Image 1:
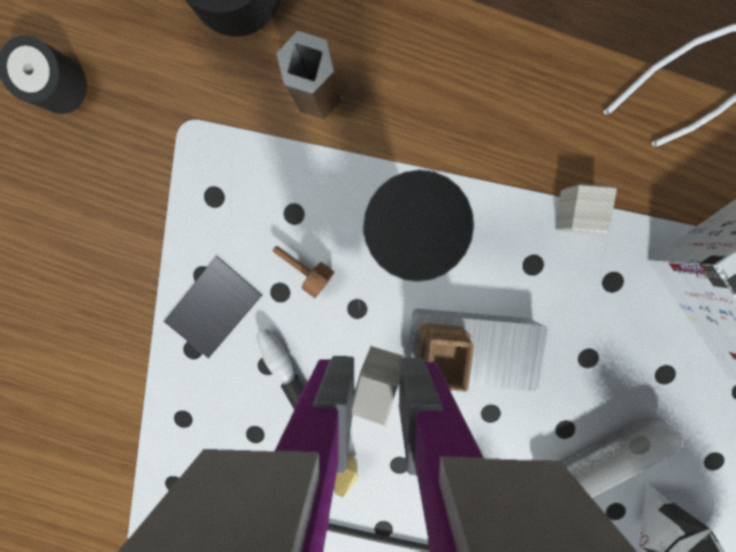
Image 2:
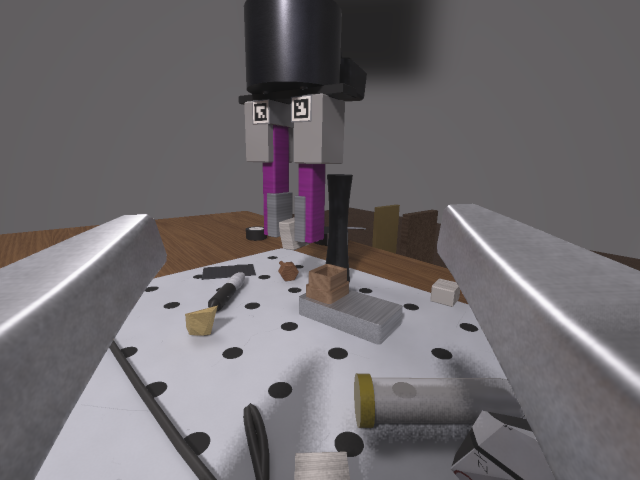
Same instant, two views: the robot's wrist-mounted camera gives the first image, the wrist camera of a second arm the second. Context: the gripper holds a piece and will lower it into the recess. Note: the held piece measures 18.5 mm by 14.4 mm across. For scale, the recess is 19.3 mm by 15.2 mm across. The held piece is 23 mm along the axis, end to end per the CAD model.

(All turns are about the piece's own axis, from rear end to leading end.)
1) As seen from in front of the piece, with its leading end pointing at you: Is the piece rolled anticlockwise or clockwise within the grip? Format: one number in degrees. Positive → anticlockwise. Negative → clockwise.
12.5
